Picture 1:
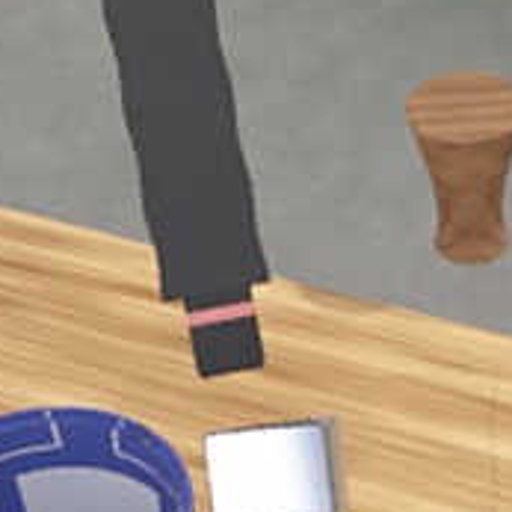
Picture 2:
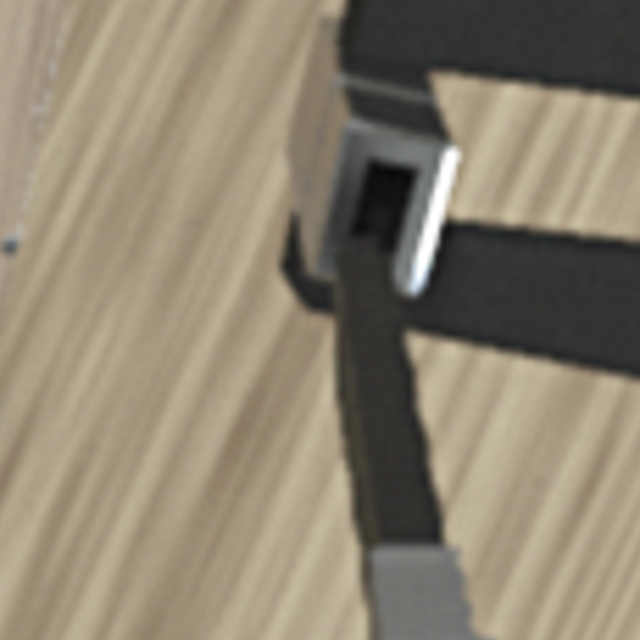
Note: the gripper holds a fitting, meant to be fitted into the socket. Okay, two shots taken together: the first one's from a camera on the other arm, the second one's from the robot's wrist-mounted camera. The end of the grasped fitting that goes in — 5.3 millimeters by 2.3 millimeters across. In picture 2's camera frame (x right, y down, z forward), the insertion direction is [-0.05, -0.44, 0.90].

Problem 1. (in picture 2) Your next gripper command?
Swing the fitting's tail end 4° towards the camera, pivoting on its tip. Twist it 14° clockwise, as seen from its tail end. Move the fitting 2 mm right and 2 mm towards the camera. Then slide it straight in.
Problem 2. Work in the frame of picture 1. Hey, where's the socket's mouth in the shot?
(271, 424)
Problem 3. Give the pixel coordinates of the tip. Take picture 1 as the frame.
(232, 373)
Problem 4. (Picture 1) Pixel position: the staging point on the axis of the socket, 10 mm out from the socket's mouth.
(254, 293)
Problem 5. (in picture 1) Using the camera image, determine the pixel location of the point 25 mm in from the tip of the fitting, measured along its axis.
(167, 51)
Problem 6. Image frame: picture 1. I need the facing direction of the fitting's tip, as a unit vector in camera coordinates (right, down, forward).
[0.19, 0.98, 0.06]
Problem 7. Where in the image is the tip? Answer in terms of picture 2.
(355, 276)
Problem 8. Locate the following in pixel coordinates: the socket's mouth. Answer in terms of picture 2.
(381, 211)
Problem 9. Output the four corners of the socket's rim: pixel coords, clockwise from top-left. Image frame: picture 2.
(368, 157), (420, 168), (394, 265), (343, 254)
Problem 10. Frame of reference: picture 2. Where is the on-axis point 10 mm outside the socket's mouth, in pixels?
(397, 271)
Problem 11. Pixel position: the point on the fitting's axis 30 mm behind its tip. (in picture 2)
(397, 527)
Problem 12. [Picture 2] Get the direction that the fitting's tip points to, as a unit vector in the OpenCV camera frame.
[-0.04, -0.51, 0.86]
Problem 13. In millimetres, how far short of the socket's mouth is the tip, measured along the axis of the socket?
4 mm
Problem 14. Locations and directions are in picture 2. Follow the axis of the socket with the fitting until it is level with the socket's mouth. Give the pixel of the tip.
(349, 251)
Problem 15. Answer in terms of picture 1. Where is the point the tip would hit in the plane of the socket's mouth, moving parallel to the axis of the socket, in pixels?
(239, 427)
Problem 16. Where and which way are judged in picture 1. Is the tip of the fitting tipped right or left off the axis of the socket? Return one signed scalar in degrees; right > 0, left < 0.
4
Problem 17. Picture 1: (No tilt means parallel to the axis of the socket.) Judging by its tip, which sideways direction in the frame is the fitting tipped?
Right
